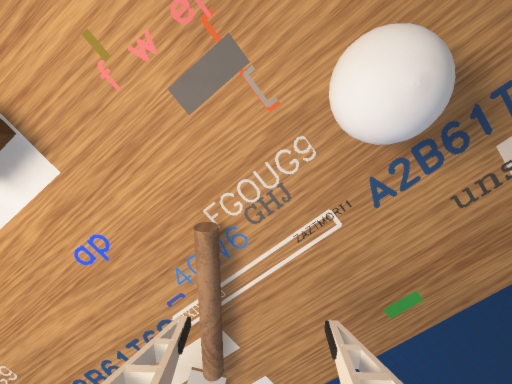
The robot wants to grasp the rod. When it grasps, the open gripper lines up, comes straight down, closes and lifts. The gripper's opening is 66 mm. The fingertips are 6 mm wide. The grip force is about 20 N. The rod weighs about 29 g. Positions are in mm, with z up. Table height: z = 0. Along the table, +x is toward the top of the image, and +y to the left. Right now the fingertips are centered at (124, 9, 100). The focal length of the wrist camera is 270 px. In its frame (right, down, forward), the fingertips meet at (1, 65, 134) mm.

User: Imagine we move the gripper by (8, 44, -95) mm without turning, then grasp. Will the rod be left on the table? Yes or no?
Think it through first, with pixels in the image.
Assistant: Open fingertips: (166, 226) and (246, 228)
Their height above the table: 5 mm
Way in: clear.
The fingers overlap it by 15 mm from their tips.
Width at the pads: 19 mm
Once gripped, the pads press on it head-on.
Weight: about 29 g
Center of mass: (210, 305), 75 mm horizontally from the middle of where it's gripped
The pads can hold that.
Answer: No
